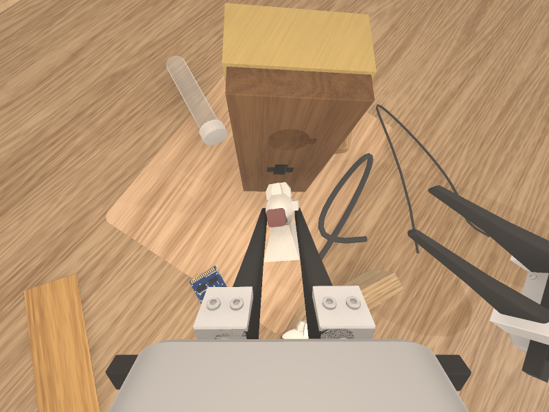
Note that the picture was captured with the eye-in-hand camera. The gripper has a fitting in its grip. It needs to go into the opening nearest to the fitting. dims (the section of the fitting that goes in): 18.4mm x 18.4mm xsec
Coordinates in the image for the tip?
[277, 183]
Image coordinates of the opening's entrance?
[280, 169]
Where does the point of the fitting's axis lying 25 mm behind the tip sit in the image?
[281, 215]
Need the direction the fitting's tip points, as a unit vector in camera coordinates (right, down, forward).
[-0.13, -0.99, -0.06]
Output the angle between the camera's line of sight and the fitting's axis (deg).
88
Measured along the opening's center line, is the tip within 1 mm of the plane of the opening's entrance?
No
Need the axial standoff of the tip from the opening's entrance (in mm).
12.5
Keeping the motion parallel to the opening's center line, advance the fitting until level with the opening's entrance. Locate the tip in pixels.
[277, 168]
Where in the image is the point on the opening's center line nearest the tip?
[280, 184]
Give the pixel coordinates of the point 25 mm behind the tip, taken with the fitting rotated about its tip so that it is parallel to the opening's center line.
[278, 215]
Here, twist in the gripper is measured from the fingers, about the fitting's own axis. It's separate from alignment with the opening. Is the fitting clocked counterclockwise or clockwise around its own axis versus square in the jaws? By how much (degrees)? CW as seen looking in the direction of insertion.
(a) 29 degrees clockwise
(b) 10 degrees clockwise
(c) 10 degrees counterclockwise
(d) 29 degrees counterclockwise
c
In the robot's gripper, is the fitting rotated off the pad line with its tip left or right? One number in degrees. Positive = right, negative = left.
-6
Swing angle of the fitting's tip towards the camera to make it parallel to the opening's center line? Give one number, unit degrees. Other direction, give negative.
-16
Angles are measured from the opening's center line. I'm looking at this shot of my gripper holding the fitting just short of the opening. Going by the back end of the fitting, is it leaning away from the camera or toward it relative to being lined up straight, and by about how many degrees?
Away from the camera, 16°
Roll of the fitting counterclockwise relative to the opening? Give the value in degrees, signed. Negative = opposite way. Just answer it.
+17
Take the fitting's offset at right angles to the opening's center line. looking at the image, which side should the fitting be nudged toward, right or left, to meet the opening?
right
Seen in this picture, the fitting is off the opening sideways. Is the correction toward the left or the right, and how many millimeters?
Toward the right, 2.4 mm
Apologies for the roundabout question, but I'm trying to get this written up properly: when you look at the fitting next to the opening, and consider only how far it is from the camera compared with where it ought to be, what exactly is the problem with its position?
It's too close to the camera
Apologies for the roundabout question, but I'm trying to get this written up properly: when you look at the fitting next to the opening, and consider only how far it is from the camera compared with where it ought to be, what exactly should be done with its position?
Move it farther from the camera
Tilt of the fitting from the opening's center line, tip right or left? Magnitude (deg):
6 degrees left
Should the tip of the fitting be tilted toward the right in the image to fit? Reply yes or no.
yes
